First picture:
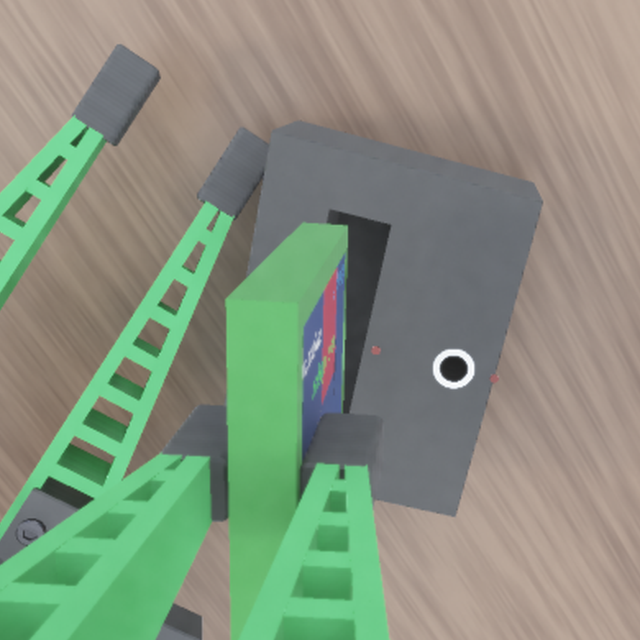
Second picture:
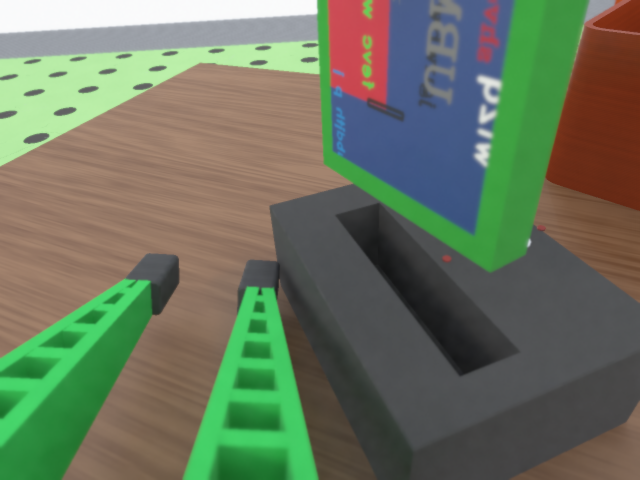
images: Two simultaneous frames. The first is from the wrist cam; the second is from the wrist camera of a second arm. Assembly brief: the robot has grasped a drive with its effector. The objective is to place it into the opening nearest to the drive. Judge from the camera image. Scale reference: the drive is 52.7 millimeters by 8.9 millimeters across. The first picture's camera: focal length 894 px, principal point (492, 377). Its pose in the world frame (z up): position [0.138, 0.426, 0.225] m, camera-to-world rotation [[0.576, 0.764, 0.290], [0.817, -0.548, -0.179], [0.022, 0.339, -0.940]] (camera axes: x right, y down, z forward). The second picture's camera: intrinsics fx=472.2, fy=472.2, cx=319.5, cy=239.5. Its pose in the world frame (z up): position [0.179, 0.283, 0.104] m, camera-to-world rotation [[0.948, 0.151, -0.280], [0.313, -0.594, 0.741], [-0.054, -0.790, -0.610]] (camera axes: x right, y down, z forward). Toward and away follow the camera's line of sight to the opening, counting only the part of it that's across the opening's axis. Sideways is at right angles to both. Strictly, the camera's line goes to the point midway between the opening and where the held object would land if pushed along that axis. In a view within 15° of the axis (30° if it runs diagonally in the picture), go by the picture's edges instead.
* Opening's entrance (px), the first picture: (334, 340)
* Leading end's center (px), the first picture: (322, 352)
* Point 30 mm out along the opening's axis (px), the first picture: (312, 386)
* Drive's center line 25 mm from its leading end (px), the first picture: (306, 390)
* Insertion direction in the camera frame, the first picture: [-0.02, -0.34, 0.94]
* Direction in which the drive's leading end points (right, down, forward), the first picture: [-0.06, -0.30, 0.95]
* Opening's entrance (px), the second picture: (411, 271)
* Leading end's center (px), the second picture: (407, 201)
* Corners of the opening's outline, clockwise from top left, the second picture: (334, 214), (379, 202), (521, 352), (459, 376)
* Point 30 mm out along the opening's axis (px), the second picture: (420, 153)
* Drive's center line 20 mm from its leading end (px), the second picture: (413, 109)
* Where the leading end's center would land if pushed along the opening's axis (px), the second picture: (403, 264)
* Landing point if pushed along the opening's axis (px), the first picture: (335, 327)
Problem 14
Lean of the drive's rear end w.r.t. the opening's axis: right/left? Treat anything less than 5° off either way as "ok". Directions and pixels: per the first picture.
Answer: ok
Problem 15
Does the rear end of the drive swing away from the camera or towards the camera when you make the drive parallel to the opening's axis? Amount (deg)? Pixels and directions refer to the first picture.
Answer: 3° away
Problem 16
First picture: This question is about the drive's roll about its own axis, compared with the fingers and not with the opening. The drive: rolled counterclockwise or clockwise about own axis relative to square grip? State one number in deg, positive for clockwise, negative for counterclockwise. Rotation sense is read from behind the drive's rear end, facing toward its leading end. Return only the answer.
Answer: 0
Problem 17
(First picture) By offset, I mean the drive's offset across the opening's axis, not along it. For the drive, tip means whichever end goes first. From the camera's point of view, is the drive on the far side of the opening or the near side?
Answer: The near side
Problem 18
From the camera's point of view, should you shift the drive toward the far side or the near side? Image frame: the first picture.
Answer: The far side
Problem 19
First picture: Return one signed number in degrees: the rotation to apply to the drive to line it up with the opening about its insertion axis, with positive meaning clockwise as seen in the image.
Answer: 10
